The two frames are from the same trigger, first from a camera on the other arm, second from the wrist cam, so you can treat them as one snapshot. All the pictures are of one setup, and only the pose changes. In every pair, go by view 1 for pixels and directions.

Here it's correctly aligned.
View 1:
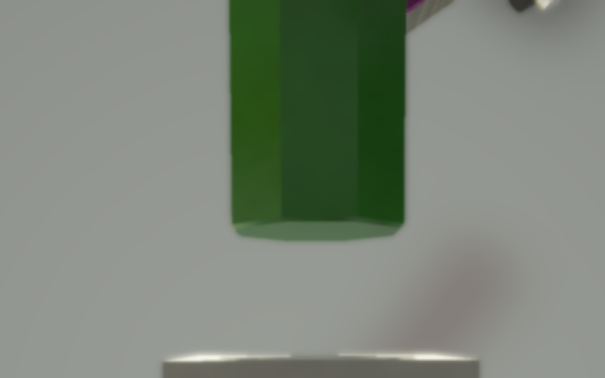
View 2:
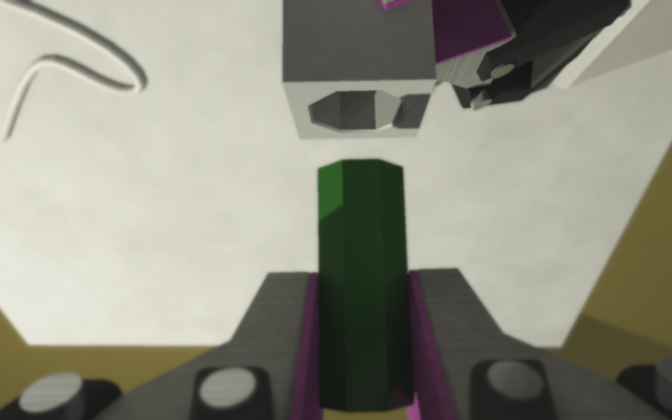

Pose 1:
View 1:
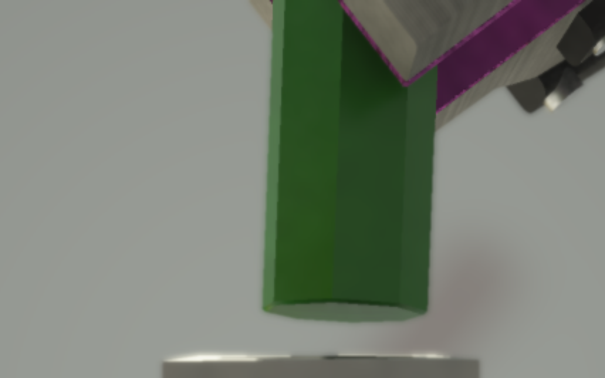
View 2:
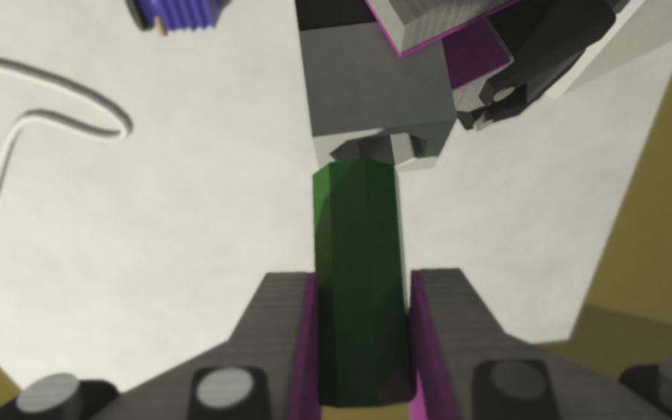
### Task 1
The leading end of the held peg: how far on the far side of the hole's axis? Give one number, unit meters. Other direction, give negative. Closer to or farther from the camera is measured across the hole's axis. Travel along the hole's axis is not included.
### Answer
+0.0046
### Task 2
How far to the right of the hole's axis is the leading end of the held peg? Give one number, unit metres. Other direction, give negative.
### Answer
+0.0020
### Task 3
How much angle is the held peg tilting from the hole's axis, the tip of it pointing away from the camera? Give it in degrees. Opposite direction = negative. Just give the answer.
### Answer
-5
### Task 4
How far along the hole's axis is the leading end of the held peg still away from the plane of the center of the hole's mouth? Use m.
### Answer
0.0034 m

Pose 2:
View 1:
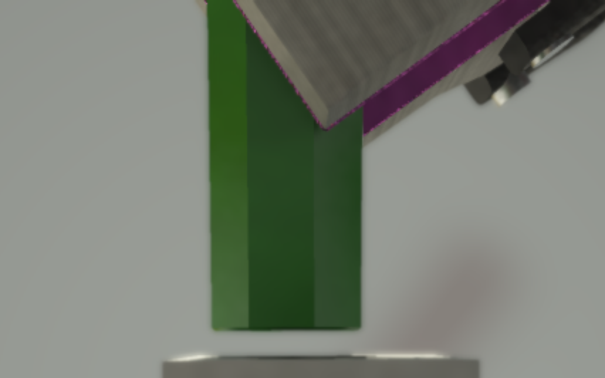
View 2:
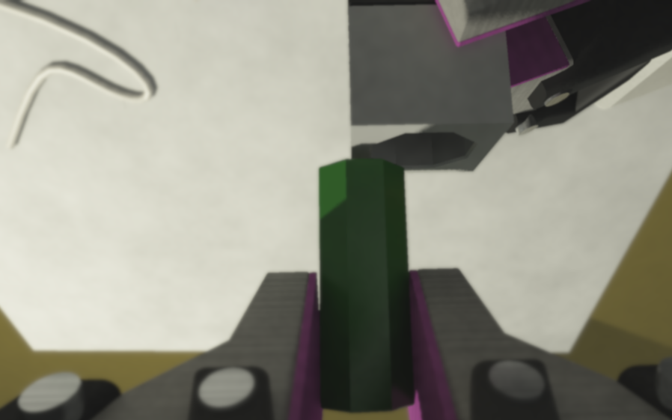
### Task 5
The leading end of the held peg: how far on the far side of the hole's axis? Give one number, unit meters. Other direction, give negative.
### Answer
+0.0089
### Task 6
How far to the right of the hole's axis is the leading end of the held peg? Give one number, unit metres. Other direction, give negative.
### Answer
-0.0023
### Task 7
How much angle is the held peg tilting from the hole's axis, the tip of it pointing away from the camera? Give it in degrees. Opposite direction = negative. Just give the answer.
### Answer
0
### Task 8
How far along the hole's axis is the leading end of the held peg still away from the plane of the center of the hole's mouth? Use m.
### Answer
0.0020 m

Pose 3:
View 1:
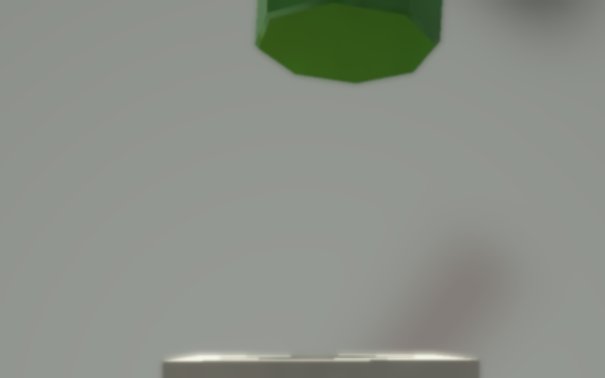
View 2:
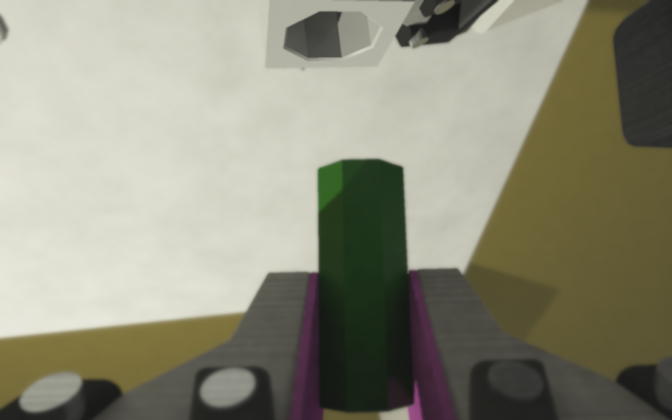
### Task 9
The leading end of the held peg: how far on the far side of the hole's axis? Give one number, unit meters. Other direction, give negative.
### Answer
-0.0012
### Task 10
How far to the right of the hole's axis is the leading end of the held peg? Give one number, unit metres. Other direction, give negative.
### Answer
+0.0021
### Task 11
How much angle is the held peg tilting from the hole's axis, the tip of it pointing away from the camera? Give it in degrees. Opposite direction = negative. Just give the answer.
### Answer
-7
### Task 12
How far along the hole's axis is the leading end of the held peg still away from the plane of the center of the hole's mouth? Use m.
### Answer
0.0223 m

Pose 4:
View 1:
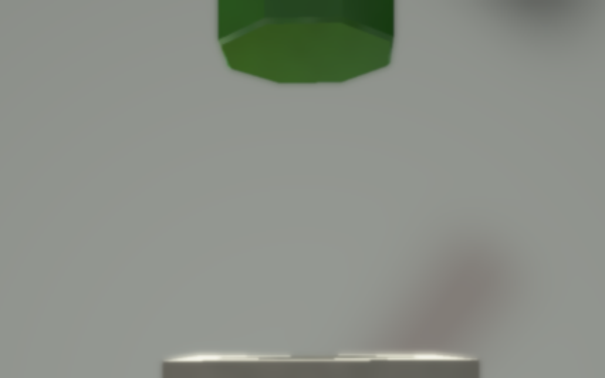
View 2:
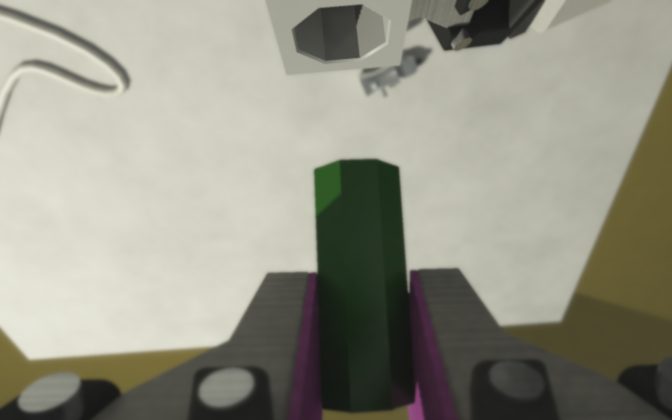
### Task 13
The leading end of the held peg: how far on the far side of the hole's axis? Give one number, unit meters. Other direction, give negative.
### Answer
0.0000
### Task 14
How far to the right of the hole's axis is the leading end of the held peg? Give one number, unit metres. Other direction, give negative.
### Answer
-0.0007
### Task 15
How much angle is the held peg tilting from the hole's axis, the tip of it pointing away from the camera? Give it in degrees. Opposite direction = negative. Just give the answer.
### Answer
-3
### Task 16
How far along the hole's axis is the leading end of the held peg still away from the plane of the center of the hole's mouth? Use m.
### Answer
0.0221 m

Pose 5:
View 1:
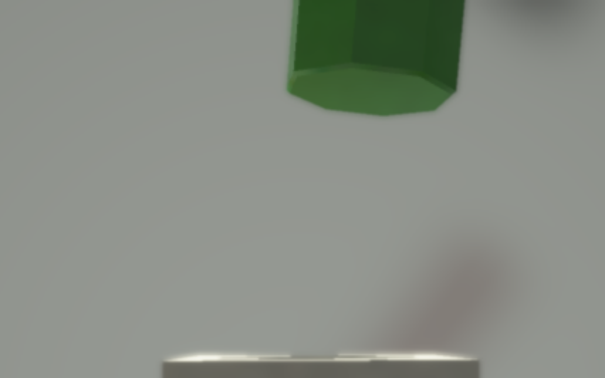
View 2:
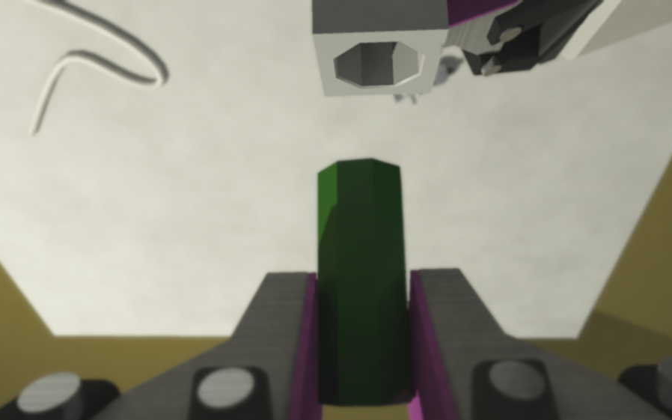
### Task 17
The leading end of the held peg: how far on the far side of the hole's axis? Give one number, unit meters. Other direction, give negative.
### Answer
+0.0037
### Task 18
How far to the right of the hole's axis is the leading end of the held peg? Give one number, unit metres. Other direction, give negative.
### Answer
+0.0039
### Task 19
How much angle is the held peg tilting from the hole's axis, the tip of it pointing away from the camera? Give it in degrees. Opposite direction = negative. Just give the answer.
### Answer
0
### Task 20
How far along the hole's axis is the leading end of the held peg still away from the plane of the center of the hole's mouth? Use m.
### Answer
0.0203 m
